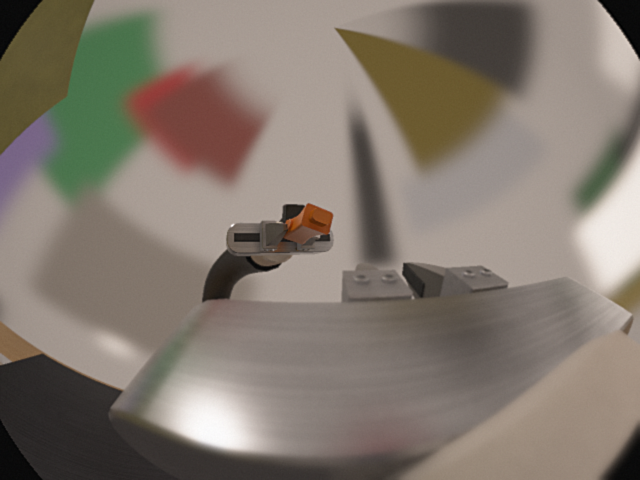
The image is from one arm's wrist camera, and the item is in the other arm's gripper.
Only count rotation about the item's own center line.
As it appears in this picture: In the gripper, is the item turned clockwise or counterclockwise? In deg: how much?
Clockwise, 18.8 deg
